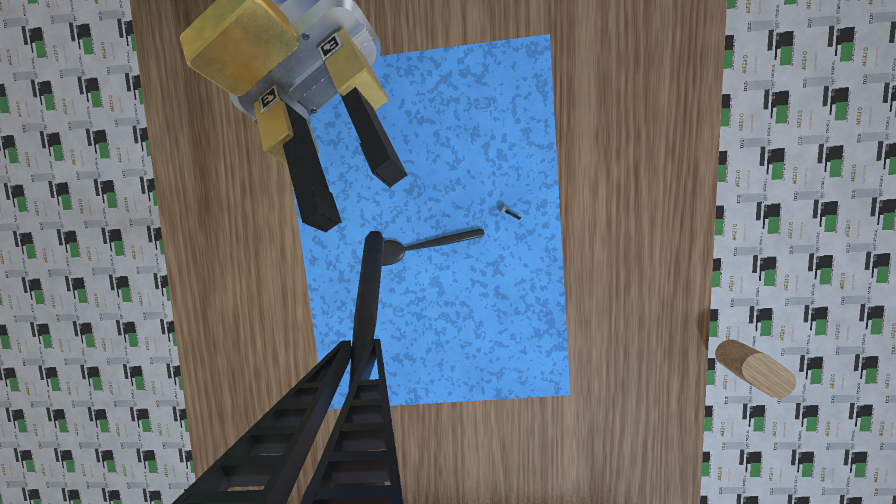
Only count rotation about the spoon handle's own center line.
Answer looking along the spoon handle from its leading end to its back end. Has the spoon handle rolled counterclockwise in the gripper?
yes
